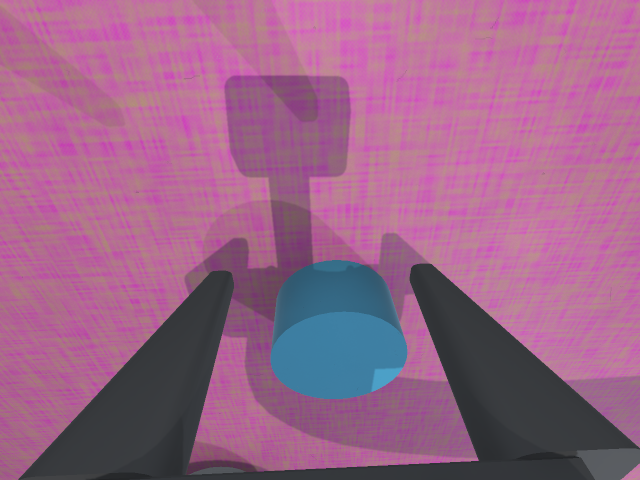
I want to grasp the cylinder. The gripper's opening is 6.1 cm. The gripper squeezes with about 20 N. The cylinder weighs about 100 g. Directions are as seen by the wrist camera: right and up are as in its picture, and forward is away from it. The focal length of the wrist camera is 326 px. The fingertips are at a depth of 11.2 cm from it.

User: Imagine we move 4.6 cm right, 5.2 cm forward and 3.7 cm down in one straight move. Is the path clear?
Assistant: No.
